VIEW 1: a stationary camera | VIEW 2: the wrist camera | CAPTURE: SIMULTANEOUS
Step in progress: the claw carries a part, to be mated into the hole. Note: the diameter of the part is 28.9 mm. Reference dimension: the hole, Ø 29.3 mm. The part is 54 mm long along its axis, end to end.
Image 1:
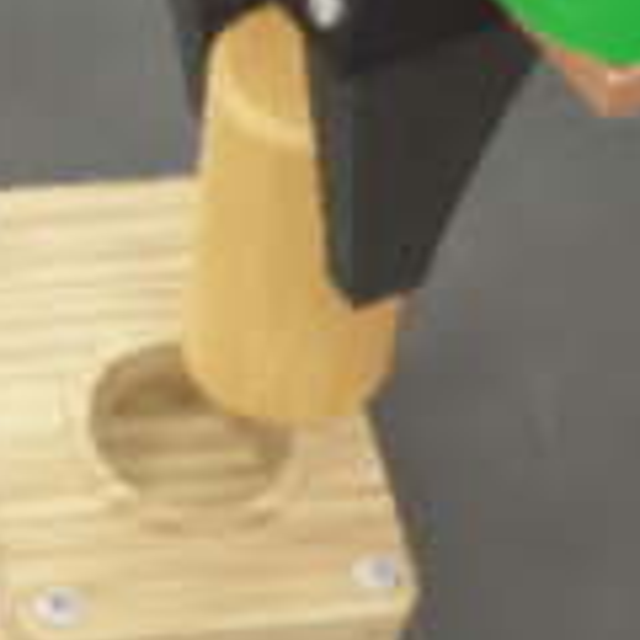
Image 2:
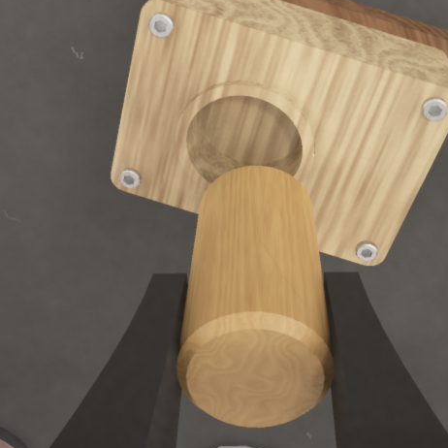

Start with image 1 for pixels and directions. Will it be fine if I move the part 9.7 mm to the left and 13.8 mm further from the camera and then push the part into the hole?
No. That move goes the wrong way. Swing the part's tail end 7.2° to the right and 4.0° nearer to the camera, pivoting on its tip. Move the part 9.7 mm to the left and 13.8 mm nearer to the camera. Then guide it straight in.
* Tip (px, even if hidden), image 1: (285, 356)
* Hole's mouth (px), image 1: (191, 424)
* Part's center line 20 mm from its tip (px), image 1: (299, 253)
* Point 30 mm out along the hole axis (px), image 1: (231, 287)
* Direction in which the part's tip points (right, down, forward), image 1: [-0.04, 0.56, 0.83]
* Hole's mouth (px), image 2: (243, 148)
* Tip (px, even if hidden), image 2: (256, 210)
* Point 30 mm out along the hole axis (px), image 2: (221, 223)
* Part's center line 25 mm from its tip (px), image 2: (255, 275)
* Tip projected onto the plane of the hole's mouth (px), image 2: (258, 202)
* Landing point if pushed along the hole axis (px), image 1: (280, 370)
